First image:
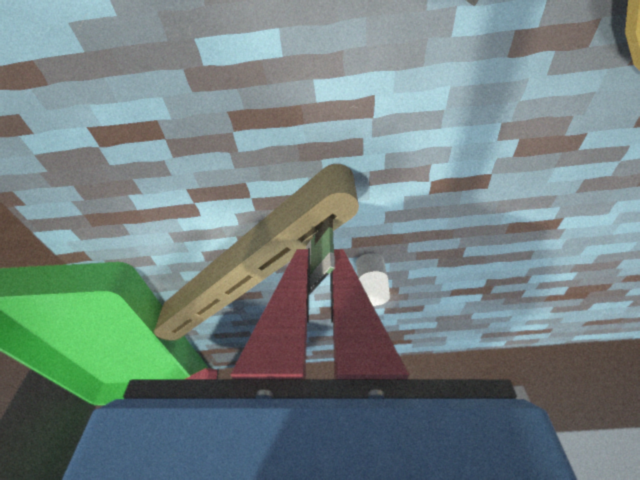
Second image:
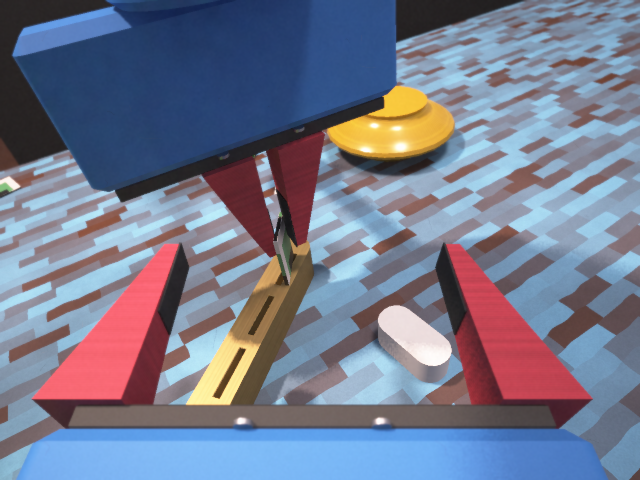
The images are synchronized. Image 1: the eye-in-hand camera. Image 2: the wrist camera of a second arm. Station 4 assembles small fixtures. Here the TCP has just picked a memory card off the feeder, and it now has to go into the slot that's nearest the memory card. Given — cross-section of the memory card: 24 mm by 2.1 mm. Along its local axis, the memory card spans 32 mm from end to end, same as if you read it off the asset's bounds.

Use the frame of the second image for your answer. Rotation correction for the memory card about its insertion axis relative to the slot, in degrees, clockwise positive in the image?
+16
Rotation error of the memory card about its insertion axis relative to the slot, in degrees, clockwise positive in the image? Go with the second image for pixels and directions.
-16
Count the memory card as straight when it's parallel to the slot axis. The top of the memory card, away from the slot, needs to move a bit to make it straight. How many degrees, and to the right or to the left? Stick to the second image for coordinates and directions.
2° to the right
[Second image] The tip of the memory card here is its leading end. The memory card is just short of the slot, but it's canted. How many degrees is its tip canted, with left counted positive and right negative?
-2°
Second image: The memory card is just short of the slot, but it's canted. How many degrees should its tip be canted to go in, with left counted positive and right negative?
+2°
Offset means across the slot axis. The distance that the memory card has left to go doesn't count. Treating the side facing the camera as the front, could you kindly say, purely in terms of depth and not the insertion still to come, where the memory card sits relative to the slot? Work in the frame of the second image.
In front of it
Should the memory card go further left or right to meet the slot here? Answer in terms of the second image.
left
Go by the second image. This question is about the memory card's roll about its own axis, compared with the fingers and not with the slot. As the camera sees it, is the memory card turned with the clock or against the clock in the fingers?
with
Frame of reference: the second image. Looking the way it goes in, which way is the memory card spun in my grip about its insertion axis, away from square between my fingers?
Clockwise
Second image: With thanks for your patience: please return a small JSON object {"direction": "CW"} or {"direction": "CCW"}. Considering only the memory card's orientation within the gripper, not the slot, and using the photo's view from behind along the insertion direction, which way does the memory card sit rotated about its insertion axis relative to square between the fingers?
{"direction": "CW"}
